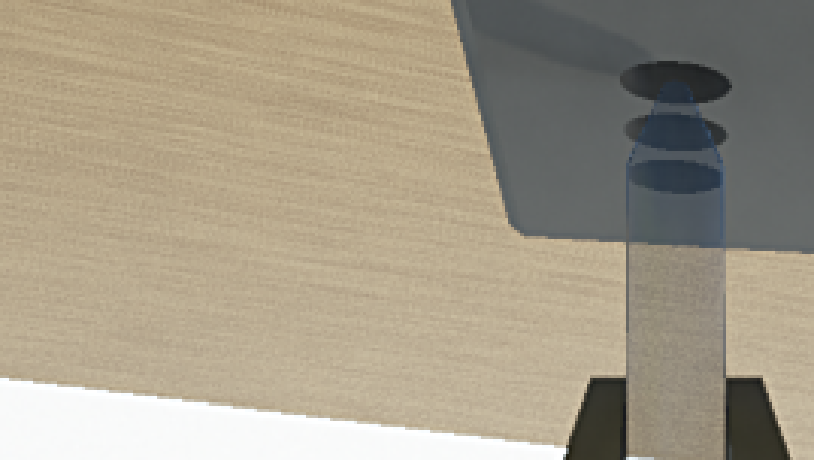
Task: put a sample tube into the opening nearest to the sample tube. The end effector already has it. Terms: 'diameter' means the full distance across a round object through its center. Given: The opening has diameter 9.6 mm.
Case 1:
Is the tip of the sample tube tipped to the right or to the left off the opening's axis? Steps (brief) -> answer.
Tip at (675, 85)
30 mm back along its center line: (676, 423)
If it were straight, that would be at (653, 426)
The difference has a component of 22.6 px to the right
At about 12.16 px/mm, that's 22.6 / 12.16 = 1.9 mm
Its back end leans asin(1.9 / 30) = 4° that way, so its tip points to the left
So: left

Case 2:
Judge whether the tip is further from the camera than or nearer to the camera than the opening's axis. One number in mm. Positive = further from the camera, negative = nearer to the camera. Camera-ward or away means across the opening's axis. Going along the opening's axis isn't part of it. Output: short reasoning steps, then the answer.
Tip at (675, 85), opening at (675, 83)
Gap along the axis ≈ 0.2 mm
Pushed straight in, it lands at (675, 83)
Its miss has a component of 0.1 px further from the camera
Scale that way ≈ 4.48 px/mm
Offset = 0.1 / 4.48 = 0.0 mm
So: 0.0
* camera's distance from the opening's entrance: 16.5 cm
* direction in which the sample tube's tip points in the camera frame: [-0.01, -0.97, 0.26]
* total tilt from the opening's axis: 4°
